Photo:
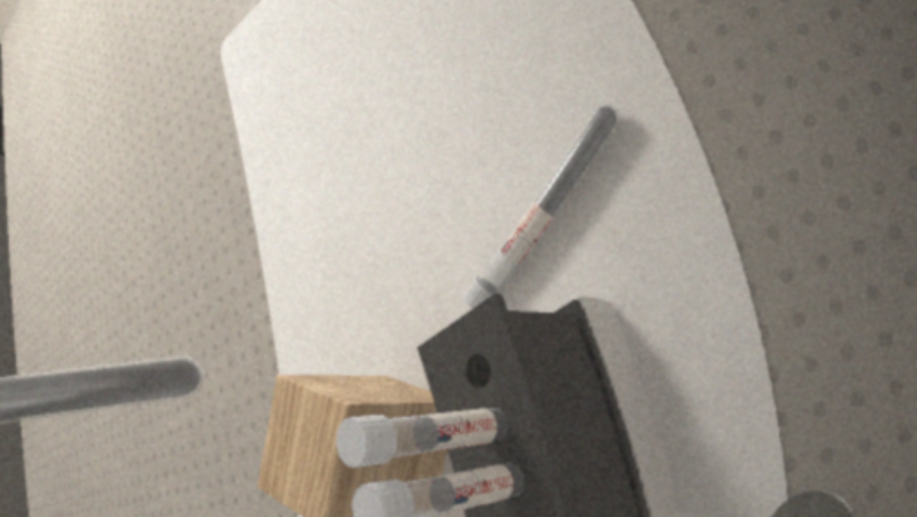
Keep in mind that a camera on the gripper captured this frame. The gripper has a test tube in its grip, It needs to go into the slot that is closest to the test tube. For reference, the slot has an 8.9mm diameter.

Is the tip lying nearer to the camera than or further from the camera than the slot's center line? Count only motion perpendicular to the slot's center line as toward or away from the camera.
further
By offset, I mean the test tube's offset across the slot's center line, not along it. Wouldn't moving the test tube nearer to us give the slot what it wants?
Yes
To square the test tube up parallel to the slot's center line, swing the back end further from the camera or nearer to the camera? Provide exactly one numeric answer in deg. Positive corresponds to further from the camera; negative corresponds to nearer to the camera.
-3
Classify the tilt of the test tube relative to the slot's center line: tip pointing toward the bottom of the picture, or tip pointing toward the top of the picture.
up
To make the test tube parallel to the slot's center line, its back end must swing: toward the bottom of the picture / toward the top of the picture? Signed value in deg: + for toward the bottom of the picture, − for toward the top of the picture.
-4
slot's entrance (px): (477, 371)
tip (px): (202, 375)
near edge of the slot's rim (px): (490, 370)
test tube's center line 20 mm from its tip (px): (105, 387)
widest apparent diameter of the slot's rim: 35 px
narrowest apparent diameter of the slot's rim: 25 px
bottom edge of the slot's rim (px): (478, 388)
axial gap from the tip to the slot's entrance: 77.8 mm
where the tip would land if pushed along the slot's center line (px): (468, 363)
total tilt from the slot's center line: 5°
